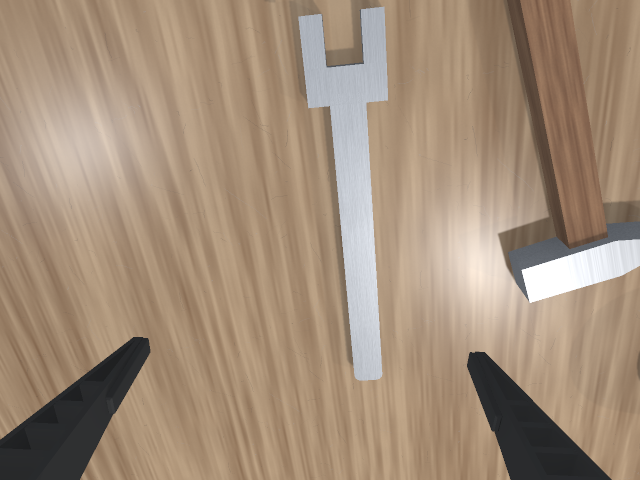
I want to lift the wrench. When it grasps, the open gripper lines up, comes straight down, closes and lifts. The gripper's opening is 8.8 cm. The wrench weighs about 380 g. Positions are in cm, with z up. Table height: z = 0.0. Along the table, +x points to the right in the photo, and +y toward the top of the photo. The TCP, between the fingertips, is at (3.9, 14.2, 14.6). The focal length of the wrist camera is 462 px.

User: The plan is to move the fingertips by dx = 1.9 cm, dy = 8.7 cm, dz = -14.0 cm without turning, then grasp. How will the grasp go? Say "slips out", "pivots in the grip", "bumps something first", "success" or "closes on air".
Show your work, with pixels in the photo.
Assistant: Open fingertips: (269, 13) and (456, 18)
Their height above the table: 0.6 cm
Way in: clear.
The fingers overlap it by 0.4 cm from their tips.
Width at the pads: 4.0 cm
Once gripped, the pads press on it head-on.
Weight: about 380 g
Center of mass: (355, 207), 9.7 cm horizontally from the middle of where it's gripped
That's more twist than the pads can resist.
Answer: pivots in the grip

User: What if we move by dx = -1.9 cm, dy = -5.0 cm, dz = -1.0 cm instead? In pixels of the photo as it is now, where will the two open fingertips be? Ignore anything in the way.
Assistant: (126, 443) and (383, 455)

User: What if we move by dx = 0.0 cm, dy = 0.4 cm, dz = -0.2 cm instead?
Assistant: (149, 328) and (468, 341)

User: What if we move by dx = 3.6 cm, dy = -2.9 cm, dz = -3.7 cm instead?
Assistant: (292, 348) and (528, 358)

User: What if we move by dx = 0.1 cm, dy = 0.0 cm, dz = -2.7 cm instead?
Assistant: (182, 294) and (449, 305)

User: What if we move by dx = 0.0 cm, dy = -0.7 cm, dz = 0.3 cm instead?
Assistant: (150, 371) and (466, 385)

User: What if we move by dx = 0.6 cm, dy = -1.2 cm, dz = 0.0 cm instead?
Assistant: (176, 377) and (483, 391)

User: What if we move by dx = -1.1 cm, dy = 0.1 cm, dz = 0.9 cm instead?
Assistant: (96, 363) and (435, 378)

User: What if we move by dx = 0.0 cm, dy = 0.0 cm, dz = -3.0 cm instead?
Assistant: (183, 288) and (444, 299)
